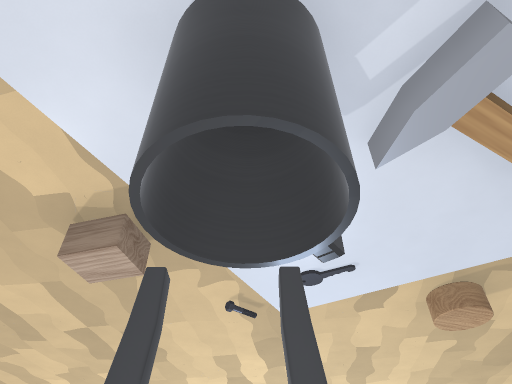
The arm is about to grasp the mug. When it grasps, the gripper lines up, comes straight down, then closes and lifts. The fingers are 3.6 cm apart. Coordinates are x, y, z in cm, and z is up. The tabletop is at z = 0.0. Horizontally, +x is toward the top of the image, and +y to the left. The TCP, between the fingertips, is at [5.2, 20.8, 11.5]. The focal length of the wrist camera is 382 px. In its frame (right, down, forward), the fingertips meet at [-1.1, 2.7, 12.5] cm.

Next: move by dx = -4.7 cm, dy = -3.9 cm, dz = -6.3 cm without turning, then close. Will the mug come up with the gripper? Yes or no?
No
